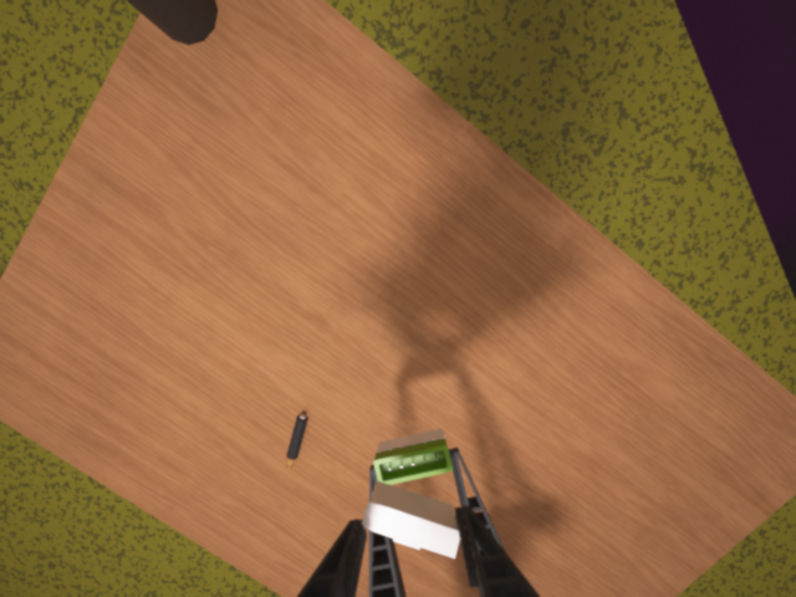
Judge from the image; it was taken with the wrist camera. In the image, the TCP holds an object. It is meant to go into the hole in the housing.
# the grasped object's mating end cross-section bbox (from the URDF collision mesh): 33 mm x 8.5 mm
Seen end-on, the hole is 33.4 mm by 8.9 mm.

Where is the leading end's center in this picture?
(412, 502)
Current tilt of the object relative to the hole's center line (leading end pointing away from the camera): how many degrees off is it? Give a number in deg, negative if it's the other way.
6
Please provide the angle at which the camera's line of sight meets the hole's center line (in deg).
25
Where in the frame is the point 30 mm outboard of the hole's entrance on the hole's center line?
(413, 500)
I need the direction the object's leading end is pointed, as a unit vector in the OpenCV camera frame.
[0.07, 0.12, 0.99]
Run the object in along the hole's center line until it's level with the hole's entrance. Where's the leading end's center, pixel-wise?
(411, 471)
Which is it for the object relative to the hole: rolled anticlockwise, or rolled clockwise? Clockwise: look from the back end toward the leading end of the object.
Clockwise
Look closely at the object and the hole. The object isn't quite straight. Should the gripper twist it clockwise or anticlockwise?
anticlockwise
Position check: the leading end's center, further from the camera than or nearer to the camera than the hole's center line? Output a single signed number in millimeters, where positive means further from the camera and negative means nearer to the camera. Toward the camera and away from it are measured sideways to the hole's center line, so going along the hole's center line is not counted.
2.6
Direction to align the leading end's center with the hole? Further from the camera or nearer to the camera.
Nearer
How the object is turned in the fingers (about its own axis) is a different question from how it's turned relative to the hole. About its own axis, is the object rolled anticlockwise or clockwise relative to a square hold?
Clockwise
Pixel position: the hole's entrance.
(413, 466)
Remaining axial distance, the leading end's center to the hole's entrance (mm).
27.2 mm
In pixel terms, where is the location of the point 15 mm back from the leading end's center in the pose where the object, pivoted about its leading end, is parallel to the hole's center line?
(412, 525)
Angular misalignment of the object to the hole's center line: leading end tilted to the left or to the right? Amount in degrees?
2° right
